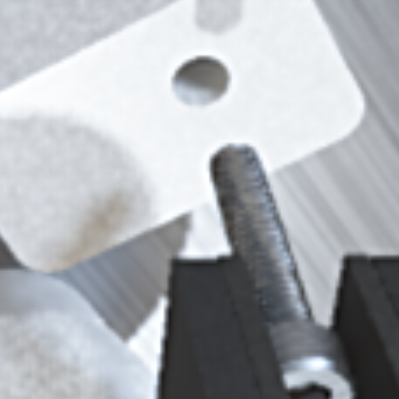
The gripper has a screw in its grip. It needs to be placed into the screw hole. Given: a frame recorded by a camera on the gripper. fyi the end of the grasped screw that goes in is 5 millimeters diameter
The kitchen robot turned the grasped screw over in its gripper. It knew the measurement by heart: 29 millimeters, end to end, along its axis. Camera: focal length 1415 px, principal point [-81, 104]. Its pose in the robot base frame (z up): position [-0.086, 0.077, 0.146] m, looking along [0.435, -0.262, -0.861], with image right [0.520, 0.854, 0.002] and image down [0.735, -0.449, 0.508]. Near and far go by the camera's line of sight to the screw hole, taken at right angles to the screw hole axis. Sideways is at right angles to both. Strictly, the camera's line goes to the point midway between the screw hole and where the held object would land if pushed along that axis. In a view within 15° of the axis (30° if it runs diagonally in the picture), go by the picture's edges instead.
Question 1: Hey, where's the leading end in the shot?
[233, 163]
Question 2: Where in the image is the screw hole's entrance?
[200, 81]
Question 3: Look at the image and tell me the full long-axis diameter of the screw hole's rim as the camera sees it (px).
60 px
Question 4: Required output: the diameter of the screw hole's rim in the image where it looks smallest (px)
50 px
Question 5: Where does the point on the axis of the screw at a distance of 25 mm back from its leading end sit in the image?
[293, 362]
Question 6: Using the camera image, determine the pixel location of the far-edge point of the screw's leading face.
[240, 182]
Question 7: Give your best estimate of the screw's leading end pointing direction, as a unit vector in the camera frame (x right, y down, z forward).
[0.00, -0.58, 0.82]
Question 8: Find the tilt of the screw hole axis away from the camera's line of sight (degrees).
32 degrees
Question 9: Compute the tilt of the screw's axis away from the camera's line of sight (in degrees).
39 degrees
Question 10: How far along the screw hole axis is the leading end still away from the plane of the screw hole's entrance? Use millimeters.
12.7 mm
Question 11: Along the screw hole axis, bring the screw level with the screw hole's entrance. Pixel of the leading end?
[209, 93]
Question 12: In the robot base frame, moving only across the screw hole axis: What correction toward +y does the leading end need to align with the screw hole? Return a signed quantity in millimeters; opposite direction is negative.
-0.1
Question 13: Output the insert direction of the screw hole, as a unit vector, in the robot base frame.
[0.00, 0.00, -1.00]
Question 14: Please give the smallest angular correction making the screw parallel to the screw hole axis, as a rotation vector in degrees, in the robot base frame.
[-2, -4, 0]
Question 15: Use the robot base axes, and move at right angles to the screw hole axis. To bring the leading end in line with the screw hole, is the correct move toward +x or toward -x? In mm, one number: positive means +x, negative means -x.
-1.6
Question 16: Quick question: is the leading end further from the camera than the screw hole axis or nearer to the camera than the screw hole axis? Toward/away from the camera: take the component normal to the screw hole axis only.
further
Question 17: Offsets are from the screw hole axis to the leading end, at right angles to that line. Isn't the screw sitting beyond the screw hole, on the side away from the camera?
Yes
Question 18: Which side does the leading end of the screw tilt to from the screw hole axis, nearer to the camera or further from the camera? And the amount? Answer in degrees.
nearer, 4 degrees
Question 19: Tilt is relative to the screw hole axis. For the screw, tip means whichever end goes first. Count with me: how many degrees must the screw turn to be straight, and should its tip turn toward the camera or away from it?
4 degrees, away from the camera.
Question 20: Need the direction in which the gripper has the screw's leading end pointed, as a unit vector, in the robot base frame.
[-0.07, 0.04, -1.00]
